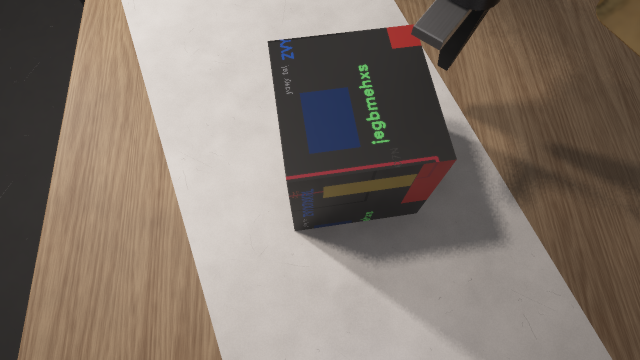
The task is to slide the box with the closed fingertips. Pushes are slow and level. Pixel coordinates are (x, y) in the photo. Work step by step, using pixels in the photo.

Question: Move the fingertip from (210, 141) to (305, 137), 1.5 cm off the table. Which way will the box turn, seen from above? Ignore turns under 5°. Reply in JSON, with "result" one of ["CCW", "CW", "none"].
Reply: Center of mass: (349, 136)
Looking along the push, its line passes 1.6 cm left of the center of mass.
Pushing on the left turns it clockwise.
Answer: {"result": "CW"}
